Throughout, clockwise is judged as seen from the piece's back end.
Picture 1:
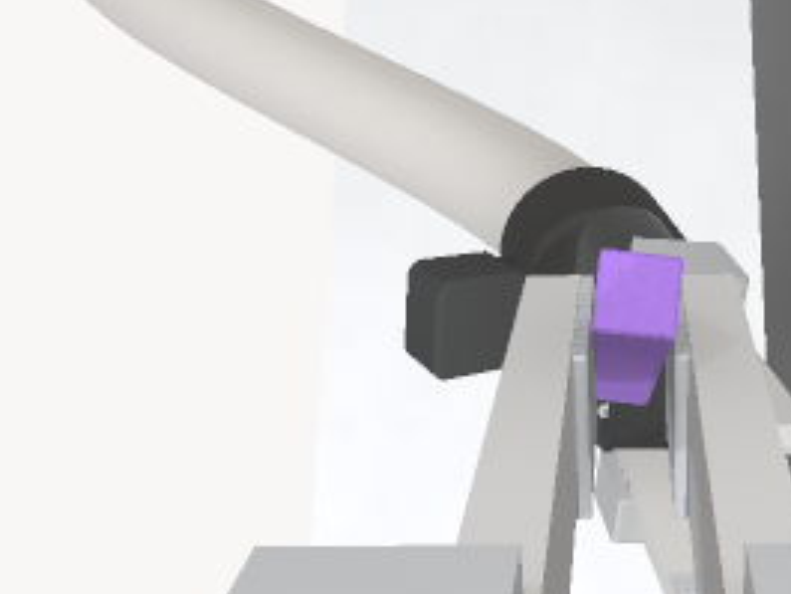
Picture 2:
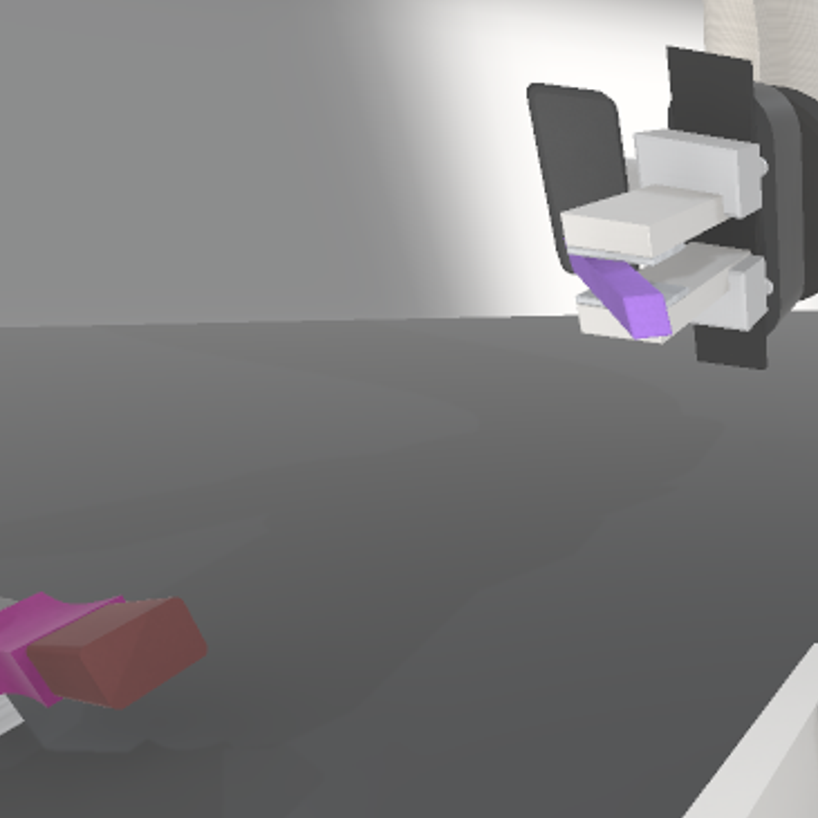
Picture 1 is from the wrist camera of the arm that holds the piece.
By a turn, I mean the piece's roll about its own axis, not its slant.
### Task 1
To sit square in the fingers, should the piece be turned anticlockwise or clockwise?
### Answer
Anticlockwise
